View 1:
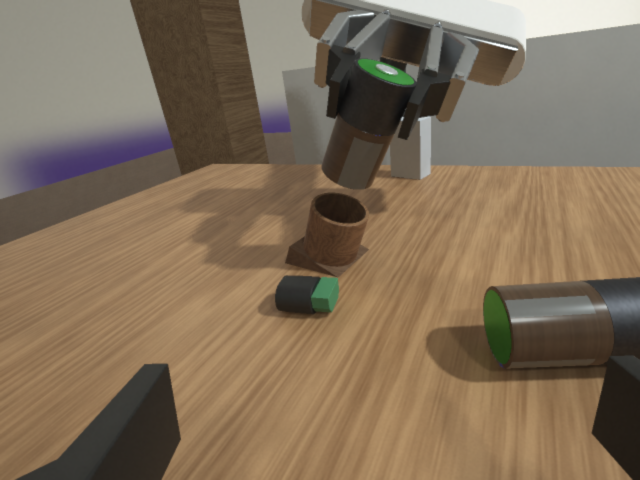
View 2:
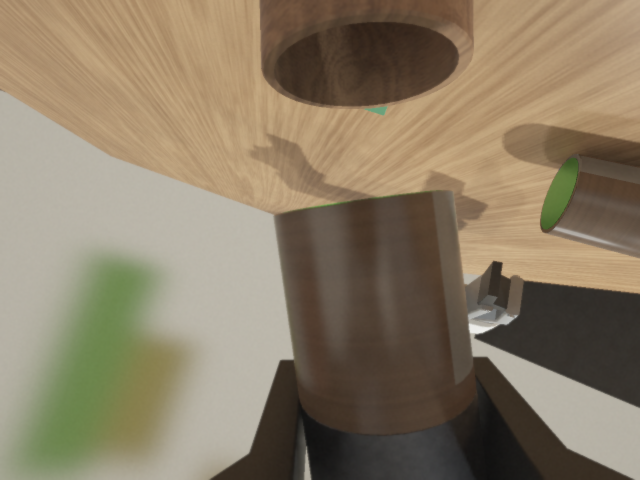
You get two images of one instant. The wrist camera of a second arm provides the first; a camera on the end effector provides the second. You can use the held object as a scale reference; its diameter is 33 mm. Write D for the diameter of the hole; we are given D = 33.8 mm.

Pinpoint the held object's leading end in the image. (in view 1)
[347, 173]

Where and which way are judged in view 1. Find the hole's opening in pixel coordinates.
[340, 208]

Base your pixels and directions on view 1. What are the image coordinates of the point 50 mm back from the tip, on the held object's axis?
[377, 93]

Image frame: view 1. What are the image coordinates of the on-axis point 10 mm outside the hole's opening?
[343, 194]

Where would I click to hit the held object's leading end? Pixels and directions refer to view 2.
[360, 202]

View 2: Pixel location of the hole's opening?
[363, 74]

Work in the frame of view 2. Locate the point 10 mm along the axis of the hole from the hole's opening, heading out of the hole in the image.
[364, 127]

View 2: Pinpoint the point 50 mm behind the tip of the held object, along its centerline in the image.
[393, 456]

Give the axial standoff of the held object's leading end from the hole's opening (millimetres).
24.2 mm

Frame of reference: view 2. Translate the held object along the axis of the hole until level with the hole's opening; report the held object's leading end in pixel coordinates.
[358, 73]

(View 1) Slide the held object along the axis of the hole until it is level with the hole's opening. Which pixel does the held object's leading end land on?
[339, 206]

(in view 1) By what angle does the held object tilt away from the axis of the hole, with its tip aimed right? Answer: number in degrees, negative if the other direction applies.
-6.2

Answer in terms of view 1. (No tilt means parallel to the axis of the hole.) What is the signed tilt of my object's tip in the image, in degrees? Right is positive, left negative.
-6.2°

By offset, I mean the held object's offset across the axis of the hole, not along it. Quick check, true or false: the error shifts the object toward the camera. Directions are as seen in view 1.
False

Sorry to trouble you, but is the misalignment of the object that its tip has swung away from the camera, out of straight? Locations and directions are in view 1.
Yes

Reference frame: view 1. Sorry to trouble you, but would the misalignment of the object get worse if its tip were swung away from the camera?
Yes

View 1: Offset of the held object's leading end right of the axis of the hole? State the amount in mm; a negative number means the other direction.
-1.0

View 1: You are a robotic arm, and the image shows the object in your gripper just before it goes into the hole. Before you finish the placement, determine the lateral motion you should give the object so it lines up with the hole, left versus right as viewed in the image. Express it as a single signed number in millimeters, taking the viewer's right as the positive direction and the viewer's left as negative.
+1.0 mm

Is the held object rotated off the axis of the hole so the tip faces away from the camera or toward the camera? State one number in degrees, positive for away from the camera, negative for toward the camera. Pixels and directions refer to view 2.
-2.7

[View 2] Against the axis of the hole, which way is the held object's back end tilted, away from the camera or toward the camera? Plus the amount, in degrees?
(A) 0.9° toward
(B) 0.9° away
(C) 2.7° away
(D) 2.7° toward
C
